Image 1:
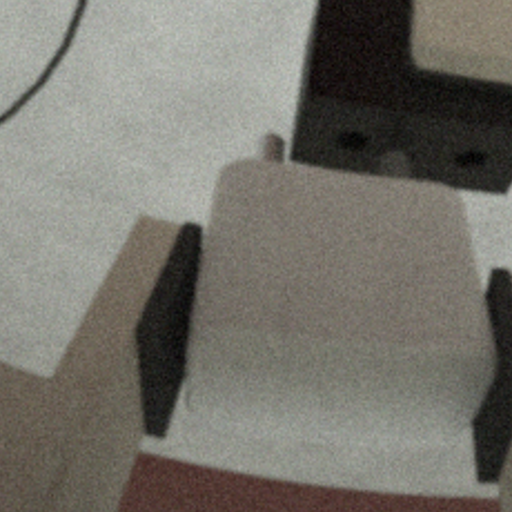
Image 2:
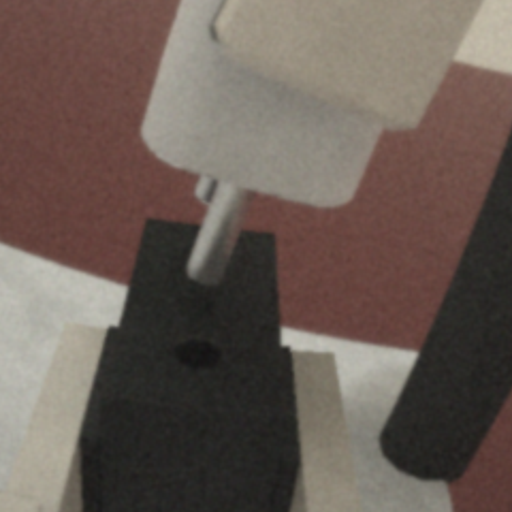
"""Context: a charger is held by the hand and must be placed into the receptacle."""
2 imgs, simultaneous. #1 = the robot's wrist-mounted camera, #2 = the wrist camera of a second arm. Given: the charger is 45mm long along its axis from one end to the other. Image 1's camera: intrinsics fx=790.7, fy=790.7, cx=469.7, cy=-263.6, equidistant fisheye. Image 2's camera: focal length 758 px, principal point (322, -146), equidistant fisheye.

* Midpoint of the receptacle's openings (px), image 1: (412, 152)
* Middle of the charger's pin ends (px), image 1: (333, 151)
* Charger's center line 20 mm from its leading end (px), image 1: (333, 244)
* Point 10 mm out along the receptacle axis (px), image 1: (412, 203)
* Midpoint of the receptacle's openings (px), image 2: (203, 301)
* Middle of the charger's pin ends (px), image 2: (205, 234)
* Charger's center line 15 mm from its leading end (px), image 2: (241, 139)
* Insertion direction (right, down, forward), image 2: [-0.14, 0.99, 0.03]
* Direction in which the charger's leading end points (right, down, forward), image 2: [-0.34, 0.94, 0.04]
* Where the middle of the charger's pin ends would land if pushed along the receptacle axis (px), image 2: (204, 247)
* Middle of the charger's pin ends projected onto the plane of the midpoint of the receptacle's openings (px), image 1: (334, 141)
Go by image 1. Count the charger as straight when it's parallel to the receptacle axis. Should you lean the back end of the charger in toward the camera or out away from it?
away
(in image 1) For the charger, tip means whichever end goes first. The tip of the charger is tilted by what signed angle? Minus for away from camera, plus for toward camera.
-11°
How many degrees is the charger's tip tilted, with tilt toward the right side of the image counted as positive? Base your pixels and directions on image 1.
-4°
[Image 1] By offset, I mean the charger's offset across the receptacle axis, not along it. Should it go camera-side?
No.
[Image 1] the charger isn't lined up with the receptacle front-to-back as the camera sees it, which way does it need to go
back, away from the camera
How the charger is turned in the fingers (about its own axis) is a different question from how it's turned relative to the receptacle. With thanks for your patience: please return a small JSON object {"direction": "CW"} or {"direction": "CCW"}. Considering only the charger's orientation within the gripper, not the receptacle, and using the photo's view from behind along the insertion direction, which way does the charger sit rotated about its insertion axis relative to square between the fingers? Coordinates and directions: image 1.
{"direction": "CW"}
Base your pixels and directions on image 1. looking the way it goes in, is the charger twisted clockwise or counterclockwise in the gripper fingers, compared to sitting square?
clockwise
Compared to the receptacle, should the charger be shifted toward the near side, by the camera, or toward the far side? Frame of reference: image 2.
Toward the near side, 12.3 mm.
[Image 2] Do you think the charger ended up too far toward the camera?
No
